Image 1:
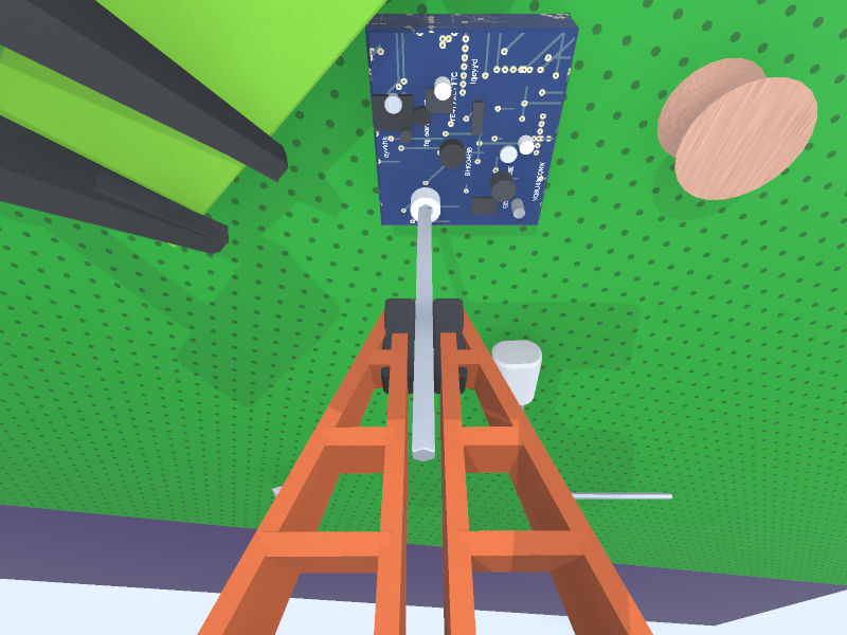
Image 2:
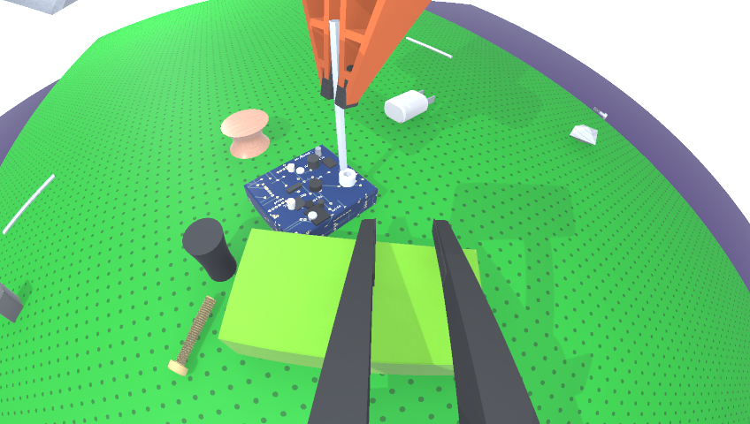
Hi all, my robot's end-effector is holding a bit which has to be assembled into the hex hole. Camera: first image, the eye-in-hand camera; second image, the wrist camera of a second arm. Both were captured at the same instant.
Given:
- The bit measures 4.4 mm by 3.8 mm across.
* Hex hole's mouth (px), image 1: (425, 211)
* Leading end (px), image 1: (424, 213)
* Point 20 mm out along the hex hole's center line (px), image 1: (425, 252)
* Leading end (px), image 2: (343, 168)
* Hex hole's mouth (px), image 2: (347, 173)
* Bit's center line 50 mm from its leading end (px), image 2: (337, 86)
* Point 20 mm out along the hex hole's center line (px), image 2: (348, 145)
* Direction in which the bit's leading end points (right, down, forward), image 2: [-0.02, 0.59, 0.81]
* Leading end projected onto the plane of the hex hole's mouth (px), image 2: (343, 176)
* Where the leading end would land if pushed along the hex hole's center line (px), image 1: (424, 202)
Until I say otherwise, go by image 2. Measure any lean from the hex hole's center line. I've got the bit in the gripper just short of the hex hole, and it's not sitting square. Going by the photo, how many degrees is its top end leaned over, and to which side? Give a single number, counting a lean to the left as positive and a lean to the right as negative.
3°
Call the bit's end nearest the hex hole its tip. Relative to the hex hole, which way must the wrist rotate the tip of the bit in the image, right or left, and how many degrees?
Left, 3 degrees
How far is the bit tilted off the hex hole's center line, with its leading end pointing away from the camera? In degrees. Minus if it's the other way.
+3
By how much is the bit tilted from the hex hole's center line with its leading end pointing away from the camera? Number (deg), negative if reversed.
+3
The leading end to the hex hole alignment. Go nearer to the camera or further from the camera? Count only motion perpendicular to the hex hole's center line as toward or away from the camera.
Further
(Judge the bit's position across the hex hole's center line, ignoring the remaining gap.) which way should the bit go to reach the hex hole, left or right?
right
